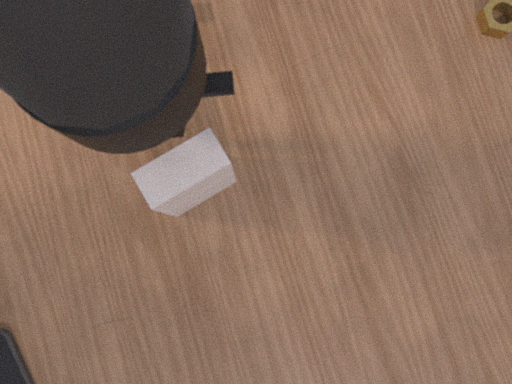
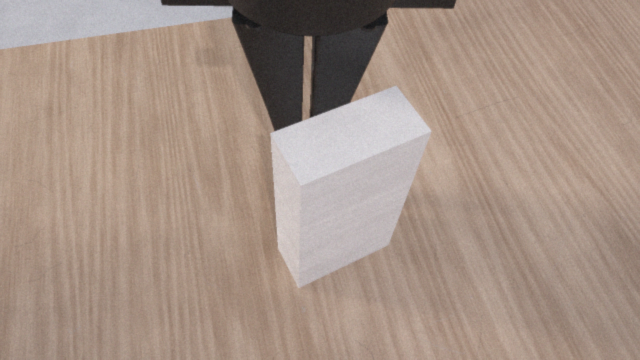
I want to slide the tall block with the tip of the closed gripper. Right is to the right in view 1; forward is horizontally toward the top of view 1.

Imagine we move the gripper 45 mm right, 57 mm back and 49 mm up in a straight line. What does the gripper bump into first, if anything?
The tall block
